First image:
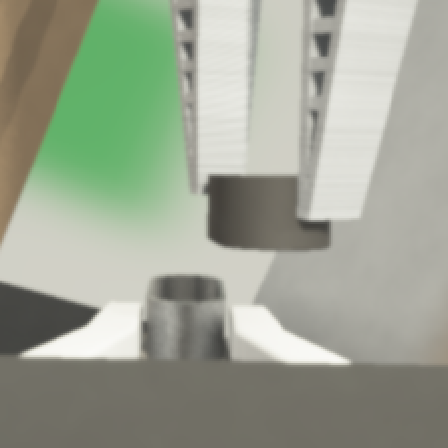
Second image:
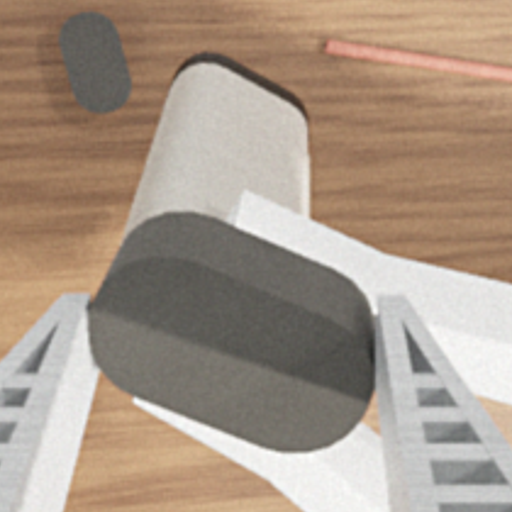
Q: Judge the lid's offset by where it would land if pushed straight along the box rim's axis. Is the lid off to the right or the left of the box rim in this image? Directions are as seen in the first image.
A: The right
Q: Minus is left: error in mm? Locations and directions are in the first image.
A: 16.1 mm
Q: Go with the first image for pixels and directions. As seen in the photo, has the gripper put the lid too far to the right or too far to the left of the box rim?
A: It has put it too far to the right.
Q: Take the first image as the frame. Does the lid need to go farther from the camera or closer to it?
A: Closer to the camera, by 1.8 mm.
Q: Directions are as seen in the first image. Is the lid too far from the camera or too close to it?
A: Too far from the camera, by 1.8 mm.
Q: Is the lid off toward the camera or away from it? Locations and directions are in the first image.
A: away
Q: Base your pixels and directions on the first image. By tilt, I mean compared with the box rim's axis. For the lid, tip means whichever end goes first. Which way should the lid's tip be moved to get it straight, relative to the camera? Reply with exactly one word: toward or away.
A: away
